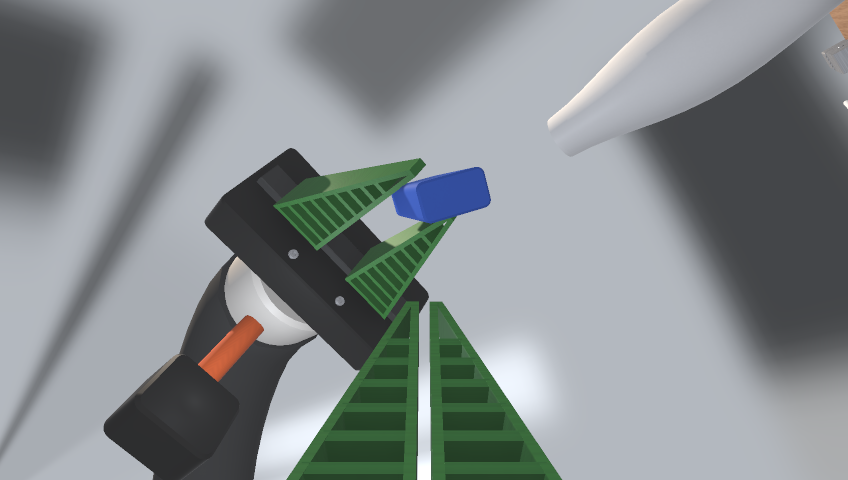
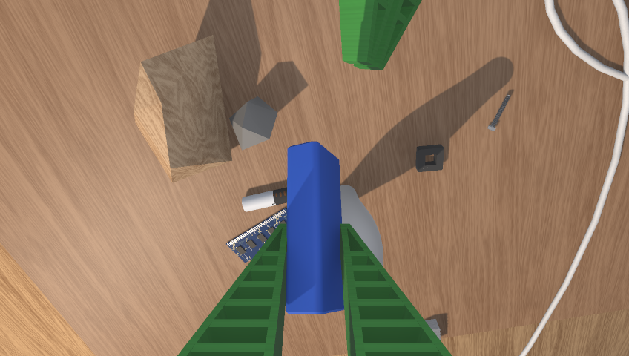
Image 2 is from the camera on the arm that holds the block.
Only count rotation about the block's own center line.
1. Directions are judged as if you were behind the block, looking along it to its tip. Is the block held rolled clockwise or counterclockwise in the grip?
counterclockwise
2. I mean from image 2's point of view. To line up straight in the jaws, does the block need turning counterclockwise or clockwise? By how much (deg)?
26.4° clockwise
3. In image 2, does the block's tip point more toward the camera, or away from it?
away
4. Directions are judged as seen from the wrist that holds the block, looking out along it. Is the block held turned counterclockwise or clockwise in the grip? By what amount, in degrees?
26.4° counterclockwise
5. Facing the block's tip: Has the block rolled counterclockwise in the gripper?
no
